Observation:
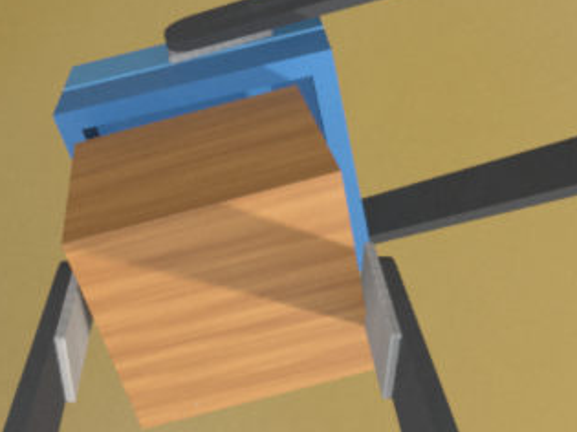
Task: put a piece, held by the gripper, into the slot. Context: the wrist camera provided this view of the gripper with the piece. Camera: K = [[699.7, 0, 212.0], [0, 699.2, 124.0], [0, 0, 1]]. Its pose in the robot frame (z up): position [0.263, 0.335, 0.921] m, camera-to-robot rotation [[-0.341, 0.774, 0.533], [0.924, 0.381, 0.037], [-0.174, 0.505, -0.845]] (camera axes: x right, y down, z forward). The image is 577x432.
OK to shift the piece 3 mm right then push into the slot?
Not yet. Swing the piece's back end 6° left and 2° away from the camera, pivoting on its leading end. Then make that move, and push it straight in.

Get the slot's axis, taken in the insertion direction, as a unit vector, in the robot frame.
[0.07, -0.16, -0.98]

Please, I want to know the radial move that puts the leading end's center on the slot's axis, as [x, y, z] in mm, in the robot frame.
[-0.1, 2.6, -0.4]

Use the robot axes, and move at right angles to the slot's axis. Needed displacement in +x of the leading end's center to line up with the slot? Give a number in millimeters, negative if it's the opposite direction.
0

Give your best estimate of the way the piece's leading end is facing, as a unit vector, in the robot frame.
[0.15, -0.24, -0.96]

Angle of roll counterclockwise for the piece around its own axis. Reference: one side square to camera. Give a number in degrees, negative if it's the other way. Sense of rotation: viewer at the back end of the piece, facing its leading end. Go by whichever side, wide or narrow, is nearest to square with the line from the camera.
5

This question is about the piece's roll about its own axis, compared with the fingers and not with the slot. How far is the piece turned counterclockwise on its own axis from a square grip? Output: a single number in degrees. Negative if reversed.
12

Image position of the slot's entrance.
[224, 197]

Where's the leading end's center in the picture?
[212, 204]

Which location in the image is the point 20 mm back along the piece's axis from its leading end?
[224, 268]

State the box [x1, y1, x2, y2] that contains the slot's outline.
[81, 75, 351, 297]

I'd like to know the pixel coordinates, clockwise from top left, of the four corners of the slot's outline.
[81, 129], [312, 75], [351, 257], [151, 297]

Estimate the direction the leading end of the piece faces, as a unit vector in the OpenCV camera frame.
[-0.11, -0.46, 0.88]

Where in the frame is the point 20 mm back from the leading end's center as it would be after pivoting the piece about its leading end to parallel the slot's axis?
[212, 272]

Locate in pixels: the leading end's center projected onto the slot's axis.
[224, 208]

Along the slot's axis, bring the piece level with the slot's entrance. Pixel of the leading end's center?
[212, 194]
